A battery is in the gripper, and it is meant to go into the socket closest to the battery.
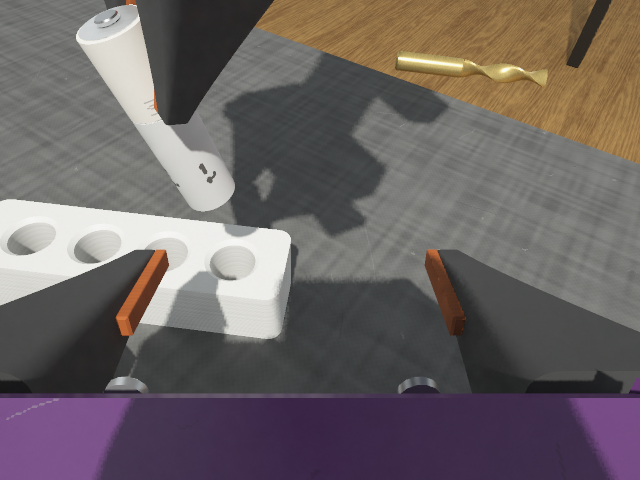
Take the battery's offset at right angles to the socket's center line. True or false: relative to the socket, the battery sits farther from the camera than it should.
False
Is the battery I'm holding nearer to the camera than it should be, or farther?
It's nearer than it should be.
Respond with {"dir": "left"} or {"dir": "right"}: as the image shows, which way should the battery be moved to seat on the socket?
{"dir": "right"}
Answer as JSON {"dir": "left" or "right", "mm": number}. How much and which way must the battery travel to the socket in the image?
{"dir": "right", "mm": 2.8}
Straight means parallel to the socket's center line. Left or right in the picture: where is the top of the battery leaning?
Left
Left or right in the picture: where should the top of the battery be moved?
Right
